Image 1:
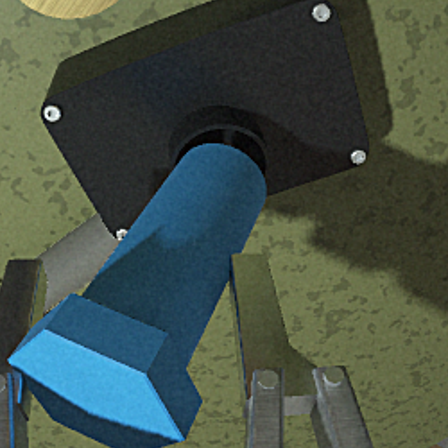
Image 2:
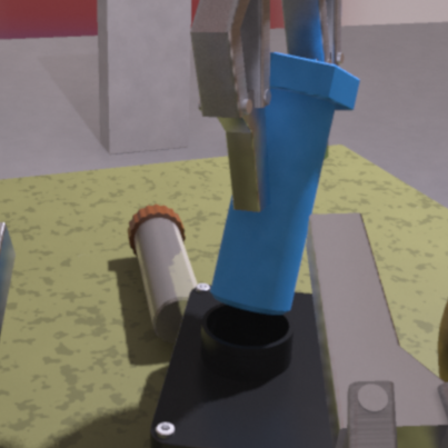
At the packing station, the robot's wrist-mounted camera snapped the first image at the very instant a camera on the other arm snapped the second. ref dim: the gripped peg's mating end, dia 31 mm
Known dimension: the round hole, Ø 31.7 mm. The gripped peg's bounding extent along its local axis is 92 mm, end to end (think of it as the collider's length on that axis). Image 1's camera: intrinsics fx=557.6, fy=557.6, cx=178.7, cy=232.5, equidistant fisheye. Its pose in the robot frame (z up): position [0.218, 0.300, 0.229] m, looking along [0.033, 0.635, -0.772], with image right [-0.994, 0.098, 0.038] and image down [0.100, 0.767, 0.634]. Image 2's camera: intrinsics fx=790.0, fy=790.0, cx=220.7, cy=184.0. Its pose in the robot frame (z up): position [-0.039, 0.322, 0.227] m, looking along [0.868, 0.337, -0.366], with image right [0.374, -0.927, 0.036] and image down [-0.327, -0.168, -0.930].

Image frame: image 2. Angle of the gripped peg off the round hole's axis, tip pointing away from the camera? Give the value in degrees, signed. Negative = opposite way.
-22

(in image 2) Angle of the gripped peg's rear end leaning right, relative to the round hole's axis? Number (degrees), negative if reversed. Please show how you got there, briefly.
Tip at [249, 305]
50 mm back along its center line: [278, 175]
If it were straight, that would be at [255, 181]
The difference has a component of 22.4 px right
At about 2.74 px/mm, that's 22.4 / 2.74 = 8.2 mm
Its rear end leans asin(8.2 / 50) = 9° that way, so its tip points left
So: +9

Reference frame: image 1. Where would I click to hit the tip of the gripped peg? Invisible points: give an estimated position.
[222, 181]

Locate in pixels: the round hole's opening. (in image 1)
[220, 169]

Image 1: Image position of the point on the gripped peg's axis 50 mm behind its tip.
[164, 280]

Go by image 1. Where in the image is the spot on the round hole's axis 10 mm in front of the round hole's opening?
[223, 185]

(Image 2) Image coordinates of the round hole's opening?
[247, 323]

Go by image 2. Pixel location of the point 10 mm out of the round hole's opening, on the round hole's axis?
[249, 300]

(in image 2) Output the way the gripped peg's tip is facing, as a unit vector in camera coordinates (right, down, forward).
[-0.22, 0.98, 0.00]

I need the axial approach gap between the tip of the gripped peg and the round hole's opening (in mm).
7.9 mm

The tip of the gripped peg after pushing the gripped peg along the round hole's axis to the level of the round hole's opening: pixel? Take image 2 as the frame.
[248, 323]

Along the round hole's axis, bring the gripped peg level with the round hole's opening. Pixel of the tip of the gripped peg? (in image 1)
[220, 168]

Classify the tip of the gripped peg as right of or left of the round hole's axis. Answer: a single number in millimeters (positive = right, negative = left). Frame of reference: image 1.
0.0
